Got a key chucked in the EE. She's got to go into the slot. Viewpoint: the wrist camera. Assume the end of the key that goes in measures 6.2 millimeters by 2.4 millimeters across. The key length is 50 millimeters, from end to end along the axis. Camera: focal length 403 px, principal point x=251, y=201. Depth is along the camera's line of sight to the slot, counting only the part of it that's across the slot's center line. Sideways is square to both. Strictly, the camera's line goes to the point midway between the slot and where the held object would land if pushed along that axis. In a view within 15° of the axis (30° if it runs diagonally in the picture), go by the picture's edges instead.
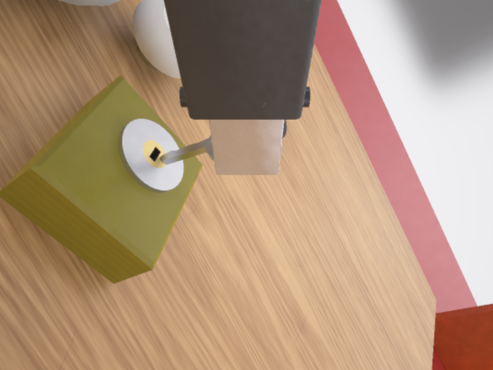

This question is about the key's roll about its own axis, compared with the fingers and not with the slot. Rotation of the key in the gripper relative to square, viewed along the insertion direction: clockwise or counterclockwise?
Clockwise
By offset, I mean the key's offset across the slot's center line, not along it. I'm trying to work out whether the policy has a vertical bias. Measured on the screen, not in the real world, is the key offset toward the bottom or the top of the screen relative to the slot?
Bottom
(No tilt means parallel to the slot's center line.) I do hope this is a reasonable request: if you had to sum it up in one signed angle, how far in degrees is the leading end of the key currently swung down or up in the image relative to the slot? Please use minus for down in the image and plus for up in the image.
+9.5°
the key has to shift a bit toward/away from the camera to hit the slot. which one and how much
toward, 1.3 mm
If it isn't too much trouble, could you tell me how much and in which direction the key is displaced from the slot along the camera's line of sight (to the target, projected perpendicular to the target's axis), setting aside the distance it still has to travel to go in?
1.3 mm away from the camera
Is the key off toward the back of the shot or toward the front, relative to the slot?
Toward the back
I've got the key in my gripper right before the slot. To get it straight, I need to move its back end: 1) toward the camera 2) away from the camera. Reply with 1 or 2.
1
